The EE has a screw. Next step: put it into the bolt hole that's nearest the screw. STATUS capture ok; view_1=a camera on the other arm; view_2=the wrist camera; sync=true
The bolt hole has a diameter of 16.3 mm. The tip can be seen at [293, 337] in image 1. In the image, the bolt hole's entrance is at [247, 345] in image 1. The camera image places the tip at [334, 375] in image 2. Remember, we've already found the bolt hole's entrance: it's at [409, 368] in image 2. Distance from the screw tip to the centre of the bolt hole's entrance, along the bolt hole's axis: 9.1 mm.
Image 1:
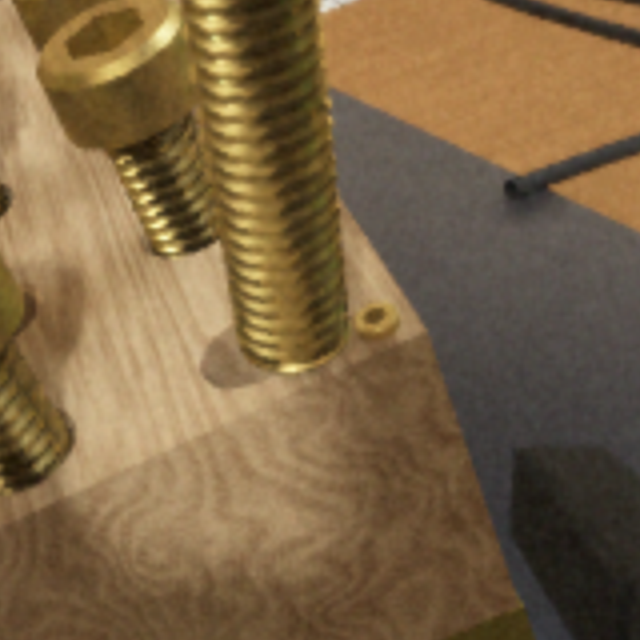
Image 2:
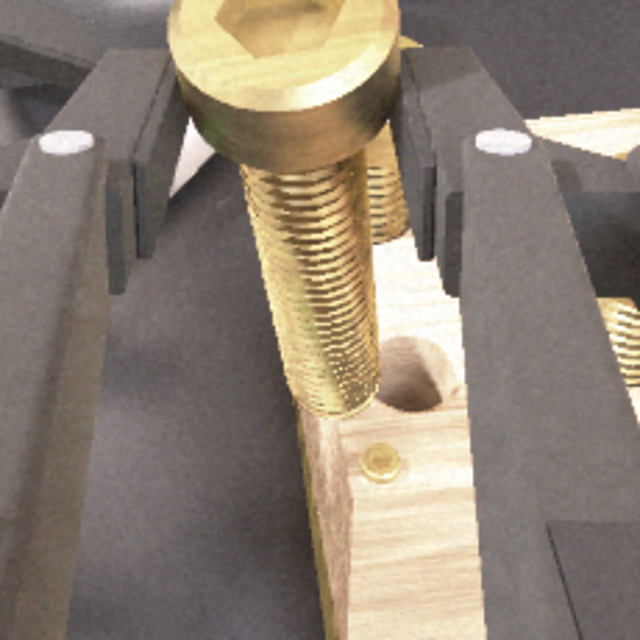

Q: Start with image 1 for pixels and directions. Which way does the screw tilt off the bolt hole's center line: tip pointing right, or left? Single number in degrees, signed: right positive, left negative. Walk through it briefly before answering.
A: Tip at [293, 337]
30 mm back along its center line: [270, 157]
If it were straight, that would be at [219, 161]
The difference has a component of 47.5 px right
At about 8.23 px/mm, that's 47.5 / 8.23 = 5.8 mm
Its tail end leans asin(5.8 / 30) = 11° that way, so its tip points left
Answer: -11
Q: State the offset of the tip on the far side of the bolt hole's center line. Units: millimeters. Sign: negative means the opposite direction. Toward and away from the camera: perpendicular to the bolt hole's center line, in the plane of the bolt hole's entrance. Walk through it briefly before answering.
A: Image 1: tip at [293, 337], bolt hole at [247, 345]
Image 2: tip at [334, 375], bolt hole at [409, 368]
Let g be the gap along the axis, d the offset away from image 1's camera, and s the offset to the right in image 1
s ≈ 6.5 mm
In image 1 it looks -1.7 mm out along the axis: 0.79 g + 0.61 d - 0.01 s = -1.7
In image 2 it looks -12.3 mm across the axis (right is positive): 0.96 d + 0.26 s = -12.3
Solving: g = 9.2 mm, d = -14.6 mm
Answer: -14.6
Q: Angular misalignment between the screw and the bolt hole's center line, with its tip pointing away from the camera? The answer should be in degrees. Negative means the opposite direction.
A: 6
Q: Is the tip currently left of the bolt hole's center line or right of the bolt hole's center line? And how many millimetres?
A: 6.5 mm right
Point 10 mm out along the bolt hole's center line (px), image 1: [225, 295]
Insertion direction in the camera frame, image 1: [0.38, 0.67, 0.64]
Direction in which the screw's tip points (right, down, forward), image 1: [0.18, 0.67, 0.72]
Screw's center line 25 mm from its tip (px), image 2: [324, 308]
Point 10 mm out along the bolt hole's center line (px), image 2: [413, 333]
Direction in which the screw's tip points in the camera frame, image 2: [0.13, 0.62, 0.78]
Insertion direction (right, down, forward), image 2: [0.04, 0.77, 0.64]
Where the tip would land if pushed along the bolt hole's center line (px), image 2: [333, 407]
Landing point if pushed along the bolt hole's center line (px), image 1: [313, 383]
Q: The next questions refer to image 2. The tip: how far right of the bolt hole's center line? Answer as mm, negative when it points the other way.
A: -12.8
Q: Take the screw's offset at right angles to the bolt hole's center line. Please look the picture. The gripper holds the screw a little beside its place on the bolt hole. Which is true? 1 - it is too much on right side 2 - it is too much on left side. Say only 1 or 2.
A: 2
